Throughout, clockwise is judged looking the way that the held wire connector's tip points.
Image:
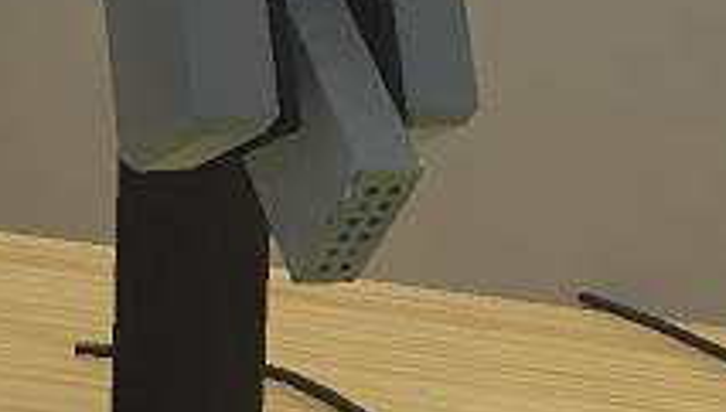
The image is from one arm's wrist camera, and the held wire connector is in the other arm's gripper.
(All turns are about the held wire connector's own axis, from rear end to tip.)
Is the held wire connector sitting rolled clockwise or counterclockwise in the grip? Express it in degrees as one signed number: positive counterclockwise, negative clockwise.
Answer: +5
